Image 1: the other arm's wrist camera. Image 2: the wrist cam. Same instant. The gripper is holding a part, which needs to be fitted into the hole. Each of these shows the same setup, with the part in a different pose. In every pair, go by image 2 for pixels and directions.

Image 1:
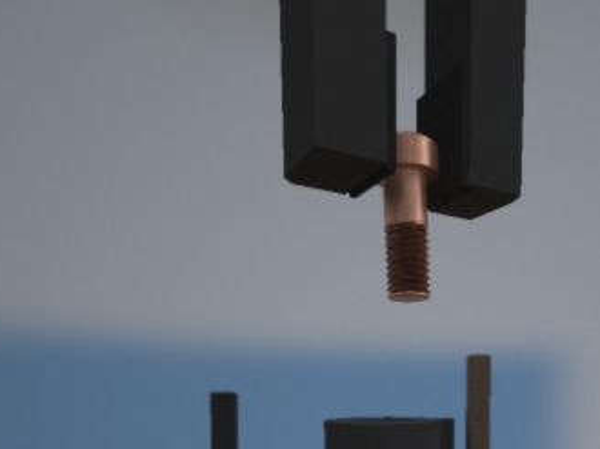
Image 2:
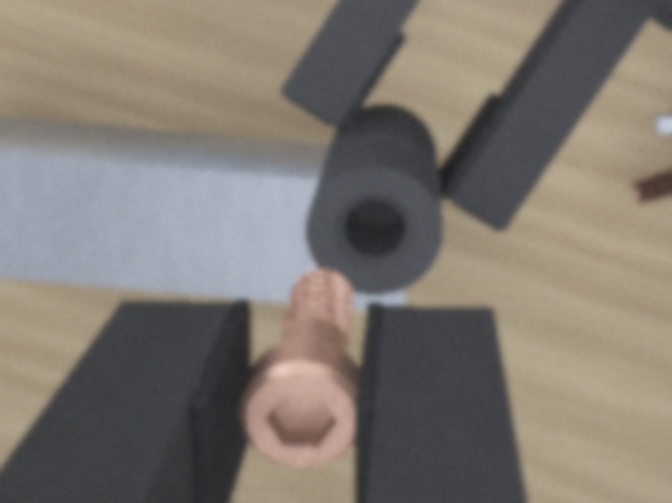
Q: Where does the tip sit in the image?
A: (322, 295)

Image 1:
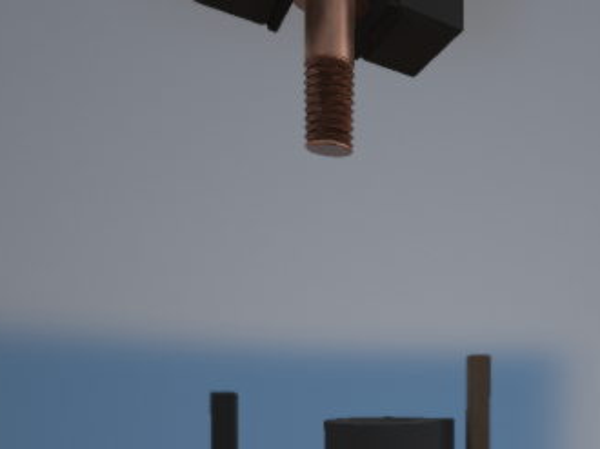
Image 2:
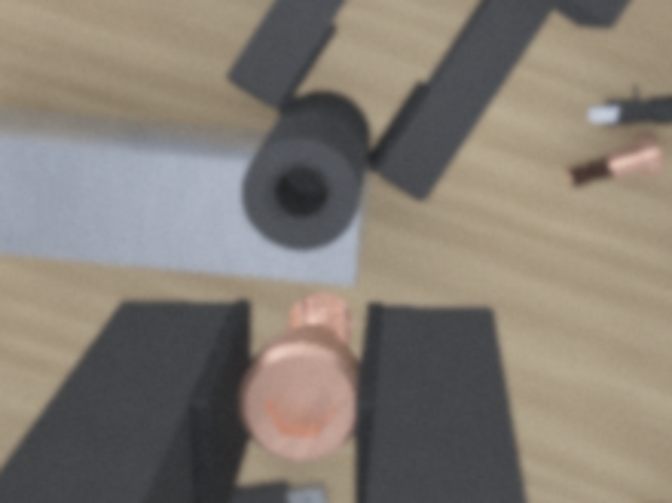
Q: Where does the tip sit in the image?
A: (321, 320)

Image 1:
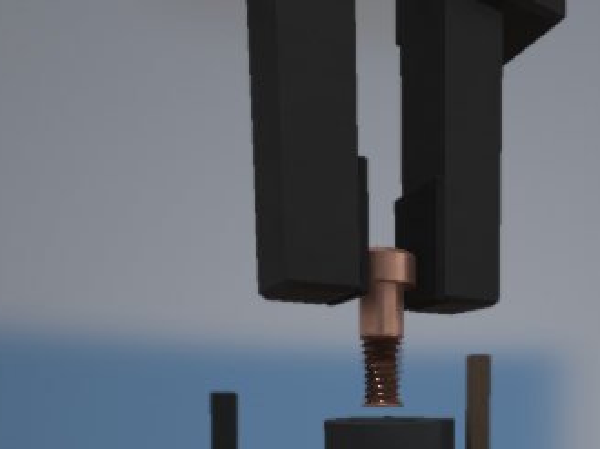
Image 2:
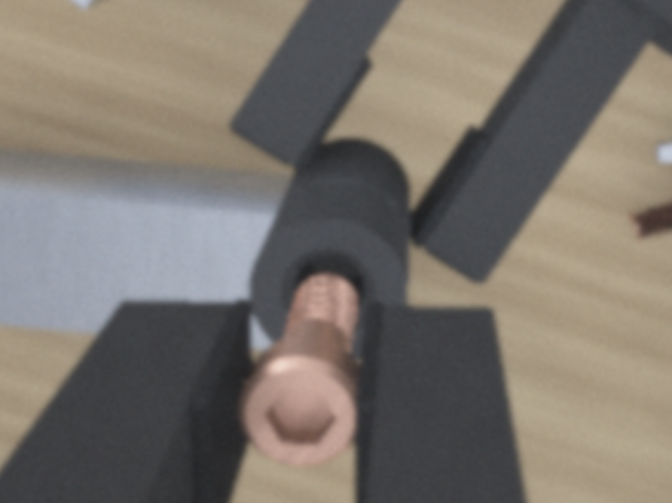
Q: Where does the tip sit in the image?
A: (326, 301)

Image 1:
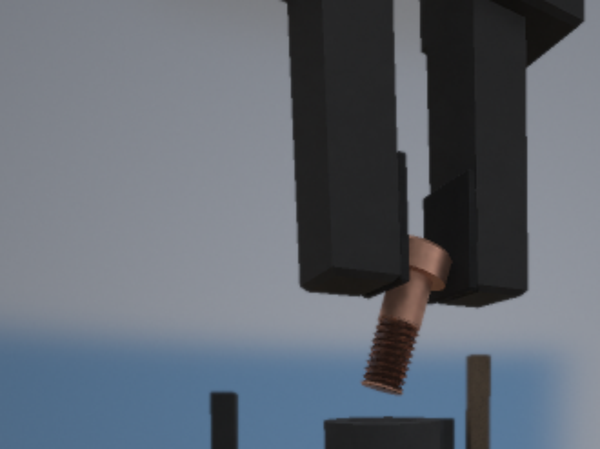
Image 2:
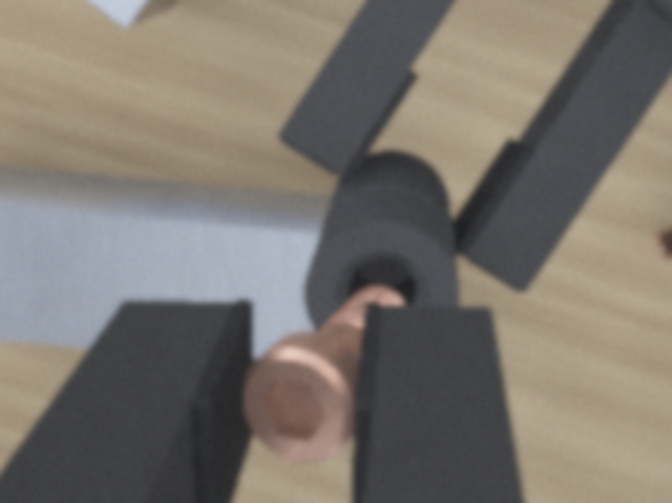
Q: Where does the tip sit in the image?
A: (380, 314)
